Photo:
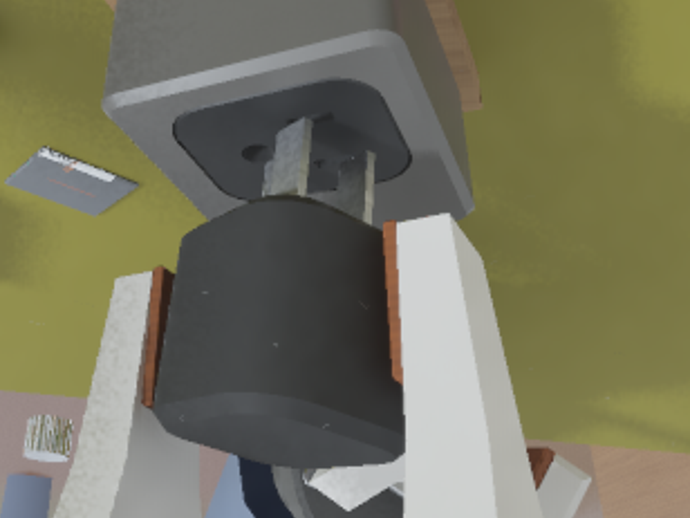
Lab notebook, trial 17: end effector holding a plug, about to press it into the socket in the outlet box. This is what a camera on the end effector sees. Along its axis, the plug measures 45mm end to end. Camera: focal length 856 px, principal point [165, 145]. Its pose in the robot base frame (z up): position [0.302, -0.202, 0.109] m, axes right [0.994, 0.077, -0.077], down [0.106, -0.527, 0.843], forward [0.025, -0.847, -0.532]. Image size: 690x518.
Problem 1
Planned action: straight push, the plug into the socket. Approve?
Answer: Not yet. Tilt the plug's tail end 5° right, pivoting on its tip. Twist it 29° clockwise, as seen from its tail end. Shift the plug 1.8 mm left. Then push it straight in.
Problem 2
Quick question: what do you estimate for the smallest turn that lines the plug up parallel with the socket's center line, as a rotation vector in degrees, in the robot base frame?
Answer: [-3, 5, 0]
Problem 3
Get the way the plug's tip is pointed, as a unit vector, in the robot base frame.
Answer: [0.08, 0.05, -1.00]
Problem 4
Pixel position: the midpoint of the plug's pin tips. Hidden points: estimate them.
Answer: [304, 152]
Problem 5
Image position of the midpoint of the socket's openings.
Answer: [292, 147]
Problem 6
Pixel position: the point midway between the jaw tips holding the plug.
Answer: [287, 263]
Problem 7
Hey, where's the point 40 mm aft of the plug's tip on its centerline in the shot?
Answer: [280, 406]
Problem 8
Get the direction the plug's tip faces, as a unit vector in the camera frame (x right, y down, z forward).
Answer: [0.16, -0.86, 0.49]
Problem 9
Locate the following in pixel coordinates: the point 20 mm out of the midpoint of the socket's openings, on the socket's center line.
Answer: [293, 261]
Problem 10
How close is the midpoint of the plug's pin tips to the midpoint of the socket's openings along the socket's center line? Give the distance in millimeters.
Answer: 1.2 mm
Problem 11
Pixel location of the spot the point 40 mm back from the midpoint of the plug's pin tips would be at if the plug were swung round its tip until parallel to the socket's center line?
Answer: [307, 406]
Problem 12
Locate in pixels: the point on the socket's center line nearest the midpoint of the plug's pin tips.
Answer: [292, 153]
